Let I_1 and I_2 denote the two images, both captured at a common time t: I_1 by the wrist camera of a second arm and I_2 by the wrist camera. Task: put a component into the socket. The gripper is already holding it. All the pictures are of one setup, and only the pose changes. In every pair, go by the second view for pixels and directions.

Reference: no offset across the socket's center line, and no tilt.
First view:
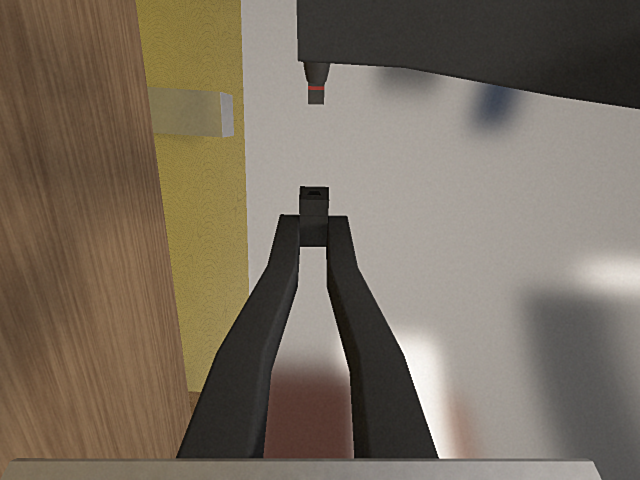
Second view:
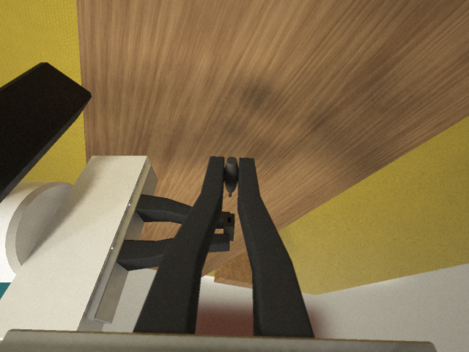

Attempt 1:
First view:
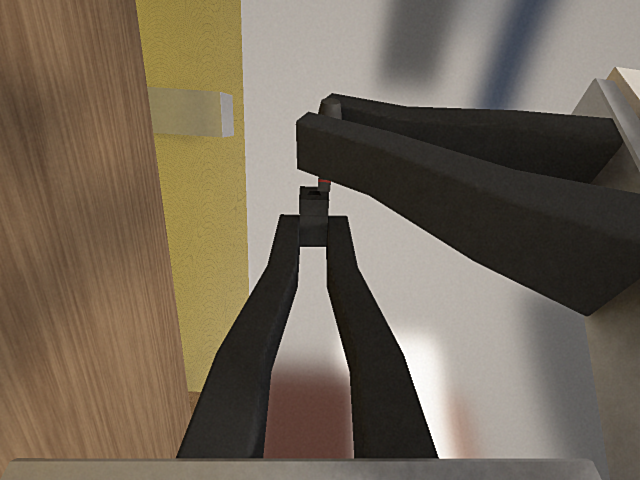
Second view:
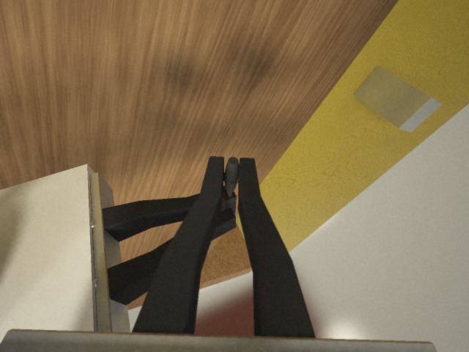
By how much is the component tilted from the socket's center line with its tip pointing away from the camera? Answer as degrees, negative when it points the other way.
0
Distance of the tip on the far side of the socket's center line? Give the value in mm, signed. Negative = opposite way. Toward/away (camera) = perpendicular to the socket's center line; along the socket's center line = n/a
-3
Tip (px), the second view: (229, 194)
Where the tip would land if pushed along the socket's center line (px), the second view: (229, 196)
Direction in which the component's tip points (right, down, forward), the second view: [-0.09, 0.64, 0.76]

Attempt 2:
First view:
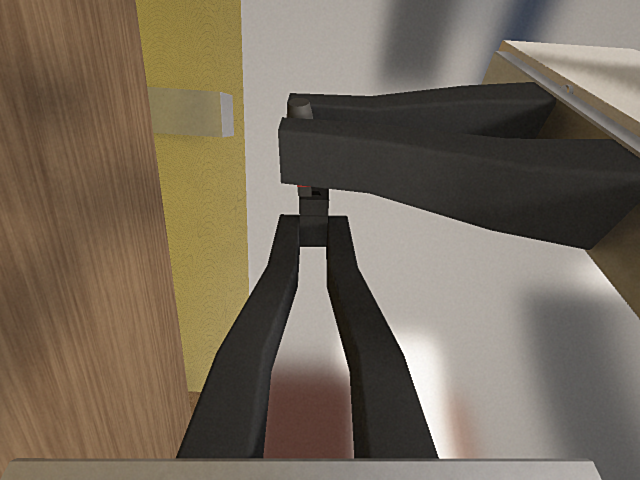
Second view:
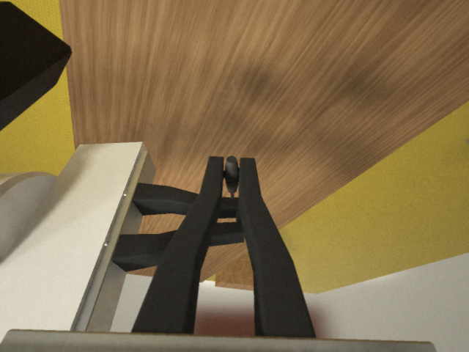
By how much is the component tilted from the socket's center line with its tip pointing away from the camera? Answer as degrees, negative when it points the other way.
-2
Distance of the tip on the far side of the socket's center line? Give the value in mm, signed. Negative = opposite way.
2
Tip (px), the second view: (232, 196)
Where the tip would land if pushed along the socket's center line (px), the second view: (232, 200)
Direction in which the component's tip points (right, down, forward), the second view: [0.01, 0.70, 0.72]
